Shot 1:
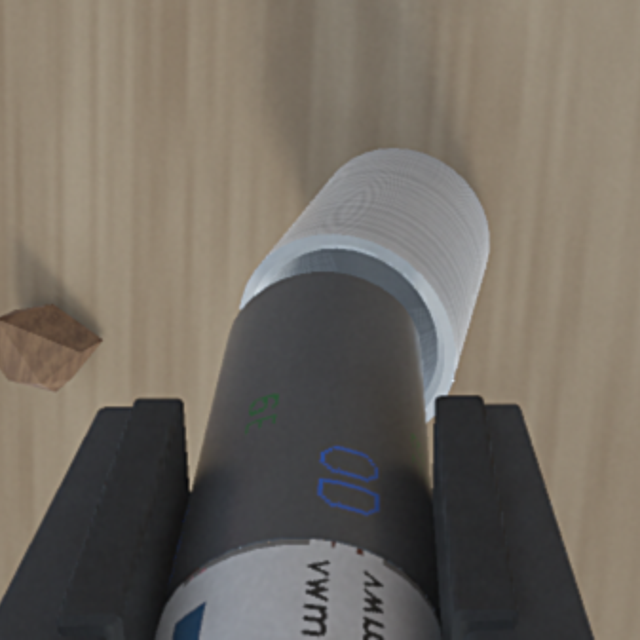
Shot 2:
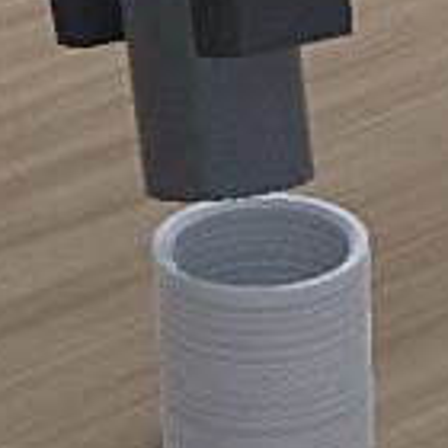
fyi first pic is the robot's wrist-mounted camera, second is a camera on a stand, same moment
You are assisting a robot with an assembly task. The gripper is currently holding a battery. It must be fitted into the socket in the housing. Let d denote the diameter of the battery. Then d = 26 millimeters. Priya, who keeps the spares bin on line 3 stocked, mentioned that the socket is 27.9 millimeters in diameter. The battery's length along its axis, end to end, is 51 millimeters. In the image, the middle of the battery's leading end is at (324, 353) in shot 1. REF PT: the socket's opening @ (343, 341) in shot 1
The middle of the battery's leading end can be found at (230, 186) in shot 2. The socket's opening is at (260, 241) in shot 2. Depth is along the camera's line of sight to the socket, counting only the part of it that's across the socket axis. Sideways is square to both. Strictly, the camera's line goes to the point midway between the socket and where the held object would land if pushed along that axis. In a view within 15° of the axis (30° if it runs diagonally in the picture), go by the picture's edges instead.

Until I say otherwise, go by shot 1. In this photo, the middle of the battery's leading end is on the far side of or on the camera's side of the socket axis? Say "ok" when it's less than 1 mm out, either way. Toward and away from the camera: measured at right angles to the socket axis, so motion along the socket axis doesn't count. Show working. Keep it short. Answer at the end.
Shot 1: tip at (324, 353), socket at (343, 341)
Shot 2: tip at (230, 186), socket at (260, 241)
Let g be the gap along the axis, d the offset away from shot 1's camera, and s the offset to the right in shot 1
s ≈ -1.6 mm
In shot 1 it looks 2.6 mm out along the axis: 0.58 g + 0.81 d + 0.01 s = 2.6
In shot 2 it looks 8.6 mm out along the axis: 0.89 g + 0.12 d + 0.44 s = 8.6
Solving: g = 11.1 mm, d = -4.7 mm
So: Camera's side

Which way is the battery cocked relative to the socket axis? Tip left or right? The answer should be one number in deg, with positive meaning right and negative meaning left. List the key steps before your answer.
Tip at (324, 353)
30 mm back along its center line: (307, 562)
If it were straight, that would be at (229, 523)
The difference has a component of 87.6 px right
At about 10.17 px/mm, that's 87.6 / 10.17 = 8.6 mm
Its rear end leans asin(8.6 / 30) = 17° that way, so its tip points left
So: -17

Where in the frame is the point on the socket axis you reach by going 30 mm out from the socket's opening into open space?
(266, 487)

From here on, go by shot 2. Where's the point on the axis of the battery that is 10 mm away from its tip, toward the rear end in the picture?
(222, 121)

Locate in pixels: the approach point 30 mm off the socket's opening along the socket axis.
(253, 64)

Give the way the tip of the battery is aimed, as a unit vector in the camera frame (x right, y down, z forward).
[0.08, 0.96, 0.27]

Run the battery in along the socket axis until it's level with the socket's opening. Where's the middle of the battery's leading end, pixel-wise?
(233, 250)

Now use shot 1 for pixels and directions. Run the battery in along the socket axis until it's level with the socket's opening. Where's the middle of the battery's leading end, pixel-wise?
(348, 310)
